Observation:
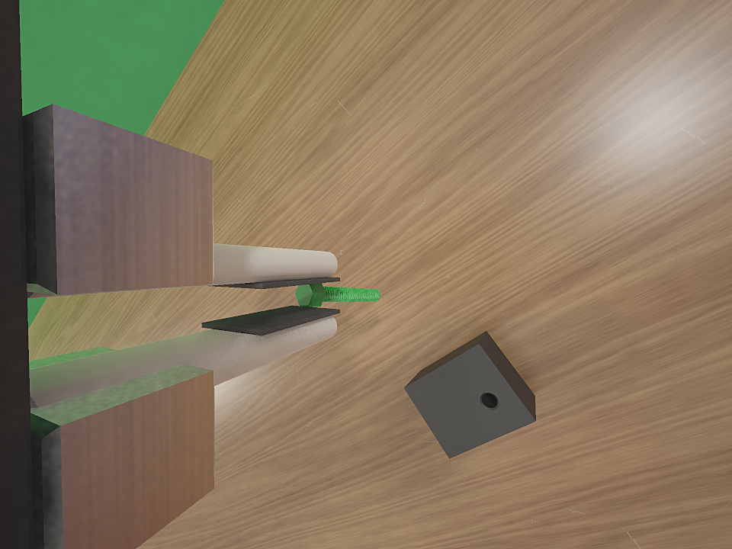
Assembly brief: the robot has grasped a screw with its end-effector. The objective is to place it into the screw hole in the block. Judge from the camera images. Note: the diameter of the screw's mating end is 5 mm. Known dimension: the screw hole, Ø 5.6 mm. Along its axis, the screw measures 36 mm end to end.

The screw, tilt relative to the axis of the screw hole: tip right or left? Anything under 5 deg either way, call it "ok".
right
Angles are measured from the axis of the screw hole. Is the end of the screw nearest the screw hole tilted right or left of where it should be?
right
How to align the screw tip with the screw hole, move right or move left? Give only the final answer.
right
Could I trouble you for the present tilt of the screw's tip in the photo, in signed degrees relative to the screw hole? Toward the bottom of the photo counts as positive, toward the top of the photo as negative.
+7°
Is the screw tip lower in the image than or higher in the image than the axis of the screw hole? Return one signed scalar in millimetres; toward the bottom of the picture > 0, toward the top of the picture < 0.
-39.9
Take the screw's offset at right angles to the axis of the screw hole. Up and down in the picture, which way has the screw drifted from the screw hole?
Up
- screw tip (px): (375, 295)
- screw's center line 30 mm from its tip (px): (319, 294)
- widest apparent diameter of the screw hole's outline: 17 px
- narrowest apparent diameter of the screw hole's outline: 14 px
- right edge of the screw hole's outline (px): (497, 403)
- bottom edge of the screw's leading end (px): (375, 301)
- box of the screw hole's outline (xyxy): [481, 394, 497, 408]
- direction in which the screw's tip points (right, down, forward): [0.62, 0.07, 0.79]
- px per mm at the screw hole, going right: 2.9
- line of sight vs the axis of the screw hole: 24 deg
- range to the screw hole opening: 13.7 cm
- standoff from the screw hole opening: 16.6 mm
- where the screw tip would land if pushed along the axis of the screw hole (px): (392, 290)
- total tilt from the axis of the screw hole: 12 deg
